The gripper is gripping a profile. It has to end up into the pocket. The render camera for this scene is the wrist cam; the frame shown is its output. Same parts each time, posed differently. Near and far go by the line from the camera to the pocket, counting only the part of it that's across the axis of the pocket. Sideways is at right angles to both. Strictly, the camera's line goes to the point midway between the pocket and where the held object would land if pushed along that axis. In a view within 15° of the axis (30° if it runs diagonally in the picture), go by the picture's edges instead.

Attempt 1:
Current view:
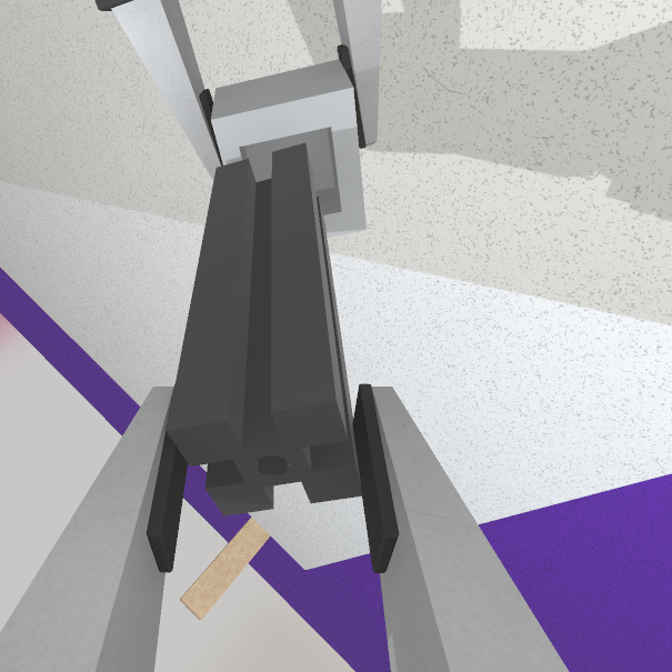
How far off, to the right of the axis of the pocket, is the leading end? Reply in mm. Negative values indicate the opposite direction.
-7

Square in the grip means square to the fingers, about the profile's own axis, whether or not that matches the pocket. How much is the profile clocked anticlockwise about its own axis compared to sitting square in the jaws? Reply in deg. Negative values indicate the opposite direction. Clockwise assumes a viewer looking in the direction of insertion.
16

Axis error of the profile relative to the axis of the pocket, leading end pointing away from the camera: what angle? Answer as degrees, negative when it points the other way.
0
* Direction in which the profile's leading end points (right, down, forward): [0.00, -0.68, 0.73]

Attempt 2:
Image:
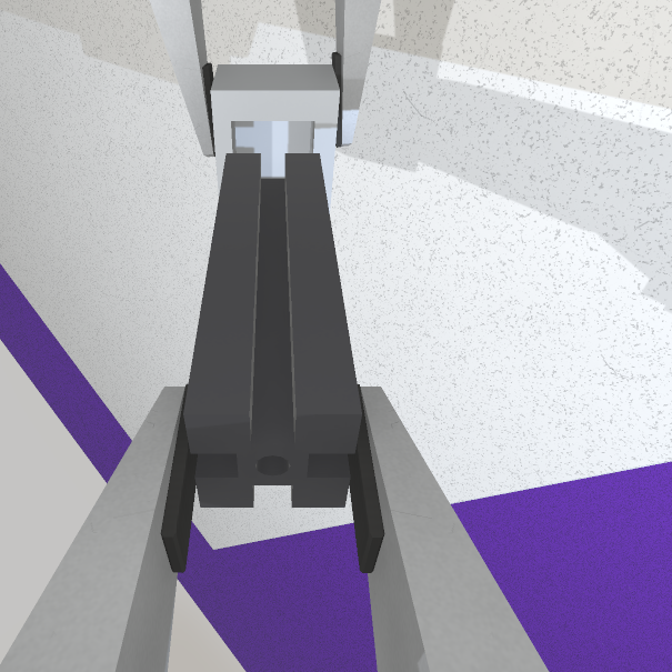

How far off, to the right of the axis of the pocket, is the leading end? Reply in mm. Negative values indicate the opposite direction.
0

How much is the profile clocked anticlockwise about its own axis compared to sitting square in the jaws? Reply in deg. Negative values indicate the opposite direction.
0

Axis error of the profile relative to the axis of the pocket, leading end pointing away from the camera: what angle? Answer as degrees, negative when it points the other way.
0
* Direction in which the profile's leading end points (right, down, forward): [0.00, -0.68, 0.73]

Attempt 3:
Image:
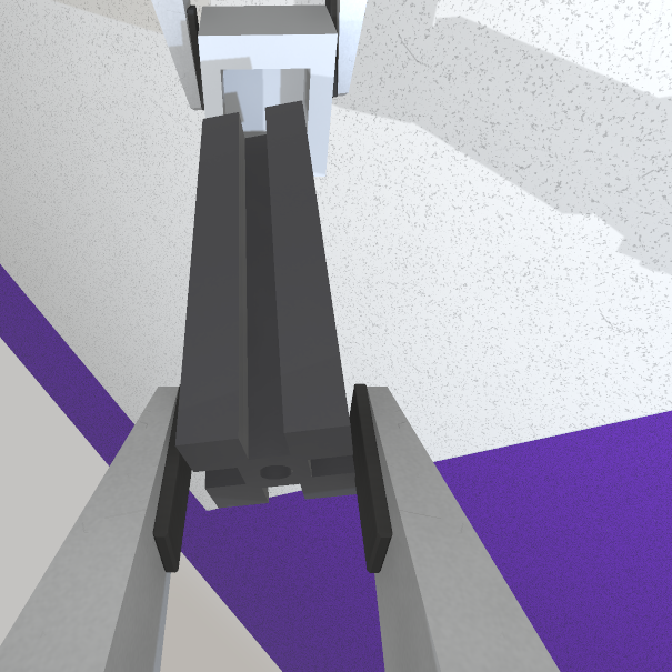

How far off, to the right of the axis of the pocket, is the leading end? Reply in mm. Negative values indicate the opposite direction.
-3

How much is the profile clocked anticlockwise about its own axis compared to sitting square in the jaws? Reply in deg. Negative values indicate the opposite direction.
10

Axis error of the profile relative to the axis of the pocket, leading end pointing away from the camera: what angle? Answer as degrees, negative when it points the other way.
-5
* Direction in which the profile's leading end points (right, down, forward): [-0.04, -0.79, 0.61]

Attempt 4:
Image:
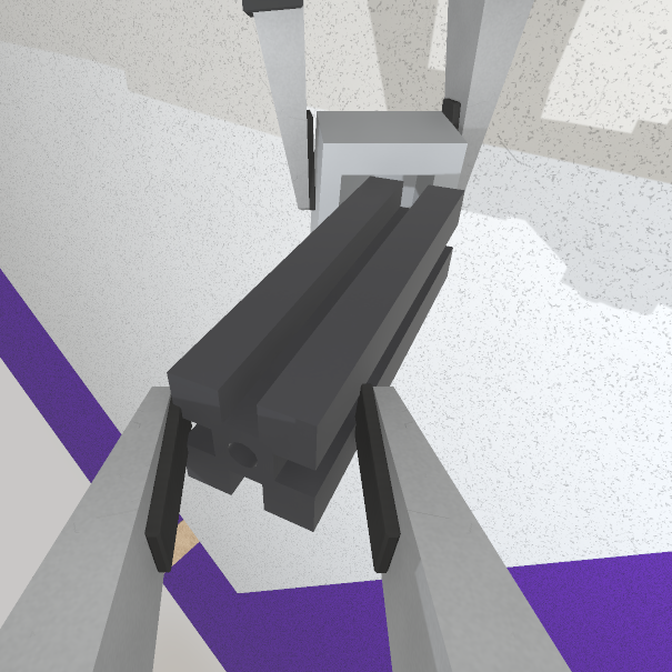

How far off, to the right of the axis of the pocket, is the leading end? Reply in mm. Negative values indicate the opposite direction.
7

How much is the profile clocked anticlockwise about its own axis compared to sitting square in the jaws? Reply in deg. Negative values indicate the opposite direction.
2

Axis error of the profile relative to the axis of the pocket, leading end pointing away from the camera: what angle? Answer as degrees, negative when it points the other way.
15
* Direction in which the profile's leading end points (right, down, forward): [0.47, -0.56, 0.68]

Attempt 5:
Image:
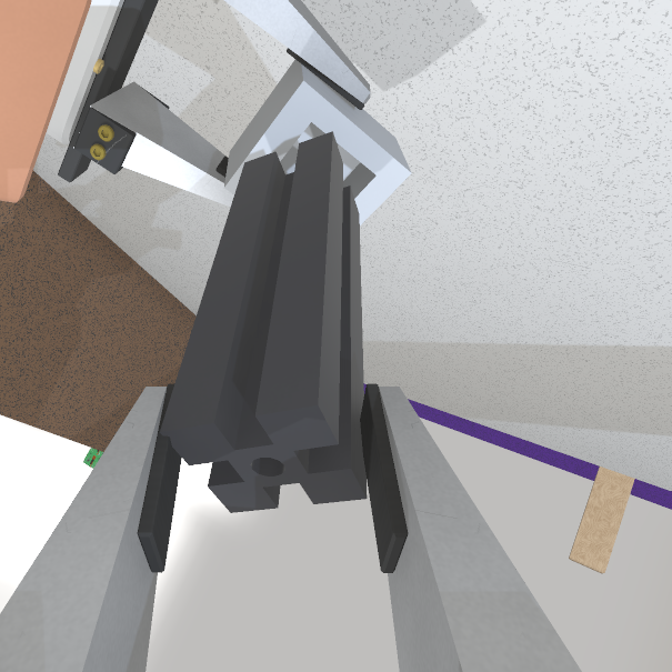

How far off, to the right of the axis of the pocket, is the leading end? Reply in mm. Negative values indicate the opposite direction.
-5

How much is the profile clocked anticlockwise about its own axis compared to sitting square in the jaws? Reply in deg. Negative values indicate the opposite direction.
22

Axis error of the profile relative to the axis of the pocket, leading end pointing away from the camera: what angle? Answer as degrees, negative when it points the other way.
-1
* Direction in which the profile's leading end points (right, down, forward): [0.10, -0.71, 0.70]

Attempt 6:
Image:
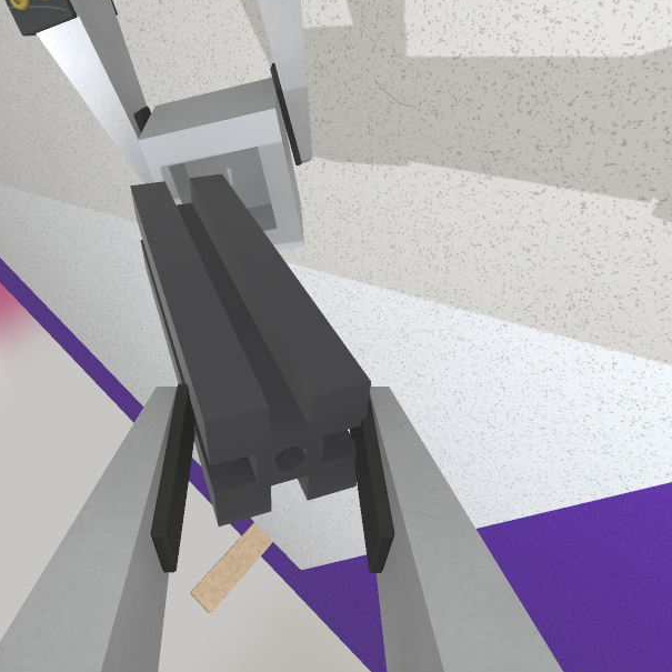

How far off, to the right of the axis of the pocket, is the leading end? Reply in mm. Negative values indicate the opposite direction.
-12

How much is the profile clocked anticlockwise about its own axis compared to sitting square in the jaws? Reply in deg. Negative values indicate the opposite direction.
1

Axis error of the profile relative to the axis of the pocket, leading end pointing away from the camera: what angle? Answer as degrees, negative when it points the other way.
9
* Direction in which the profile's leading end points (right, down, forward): [-0.31, -0.59, 0.74]
